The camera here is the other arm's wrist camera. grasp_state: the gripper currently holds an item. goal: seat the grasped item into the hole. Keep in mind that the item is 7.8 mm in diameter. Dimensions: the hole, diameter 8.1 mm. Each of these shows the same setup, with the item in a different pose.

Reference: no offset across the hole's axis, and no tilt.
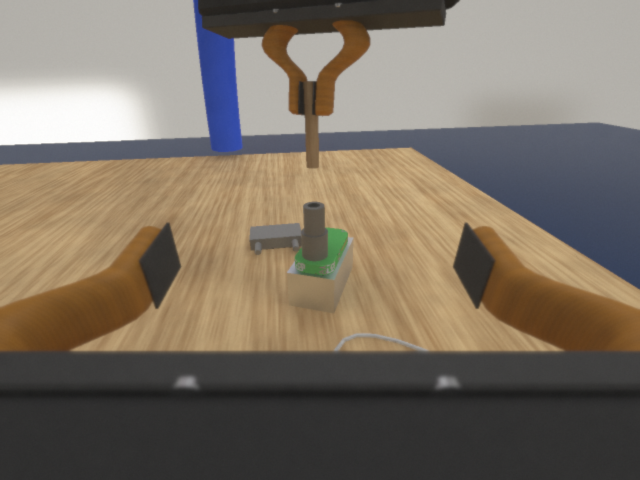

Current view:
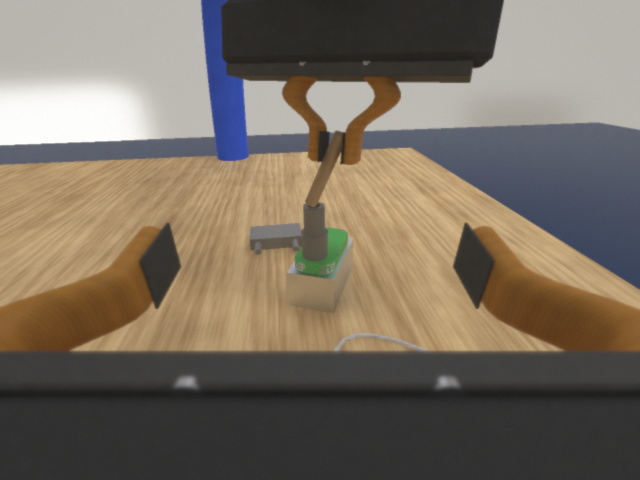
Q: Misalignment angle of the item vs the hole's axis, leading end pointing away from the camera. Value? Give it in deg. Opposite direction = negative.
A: 11

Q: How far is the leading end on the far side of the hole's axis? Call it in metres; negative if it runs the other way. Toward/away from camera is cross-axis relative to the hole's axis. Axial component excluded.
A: -0.0039

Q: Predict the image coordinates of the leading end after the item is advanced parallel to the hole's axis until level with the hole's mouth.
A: [311, 207]

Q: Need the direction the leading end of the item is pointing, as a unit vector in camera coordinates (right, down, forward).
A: [-0.36, 0.74, 0.56]

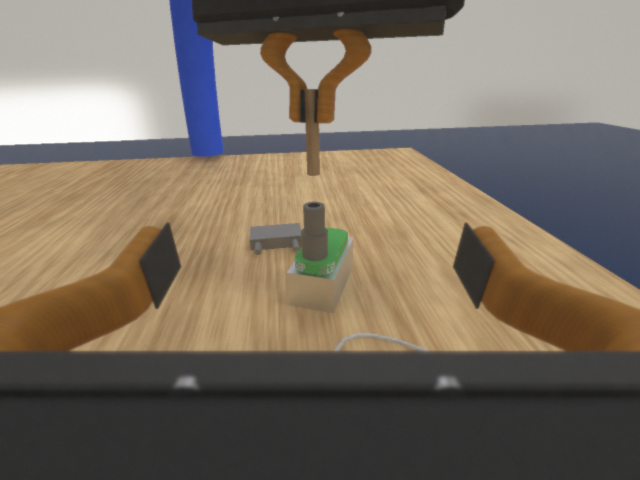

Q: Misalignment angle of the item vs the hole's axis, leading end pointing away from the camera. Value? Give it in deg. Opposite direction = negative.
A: 0

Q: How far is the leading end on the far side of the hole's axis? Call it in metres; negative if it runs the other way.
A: -0.0022

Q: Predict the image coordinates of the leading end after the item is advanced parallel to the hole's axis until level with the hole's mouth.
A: [314, 206]

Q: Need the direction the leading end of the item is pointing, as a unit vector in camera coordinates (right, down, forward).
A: [0.02, 0.89, 0.45]
